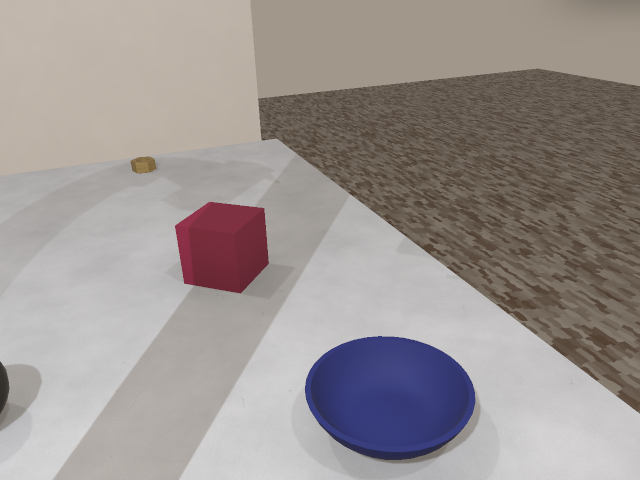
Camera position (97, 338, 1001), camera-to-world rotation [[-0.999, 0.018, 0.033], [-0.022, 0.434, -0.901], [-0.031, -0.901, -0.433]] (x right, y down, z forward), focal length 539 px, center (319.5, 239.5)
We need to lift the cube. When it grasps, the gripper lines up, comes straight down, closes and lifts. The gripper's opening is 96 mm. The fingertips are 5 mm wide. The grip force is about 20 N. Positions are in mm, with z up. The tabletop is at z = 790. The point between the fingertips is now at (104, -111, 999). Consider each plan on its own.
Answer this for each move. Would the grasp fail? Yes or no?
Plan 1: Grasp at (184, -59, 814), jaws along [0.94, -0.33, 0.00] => No
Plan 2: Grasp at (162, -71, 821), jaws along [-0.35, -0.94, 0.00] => Yes
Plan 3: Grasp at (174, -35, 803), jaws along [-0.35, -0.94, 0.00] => No
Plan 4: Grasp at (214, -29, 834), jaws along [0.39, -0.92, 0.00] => Yes
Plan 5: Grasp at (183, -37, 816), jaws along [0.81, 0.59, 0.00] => No
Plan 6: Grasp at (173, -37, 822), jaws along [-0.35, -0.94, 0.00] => No
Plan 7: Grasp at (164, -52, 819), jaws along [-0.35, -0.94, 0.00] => No
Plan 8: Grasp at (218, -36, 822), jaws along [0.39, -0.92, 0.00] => Yes
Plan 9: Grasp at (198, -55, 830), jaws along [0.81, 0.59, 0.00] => Yes
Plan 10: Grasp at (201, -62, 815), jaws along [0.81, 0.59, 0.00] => Yes
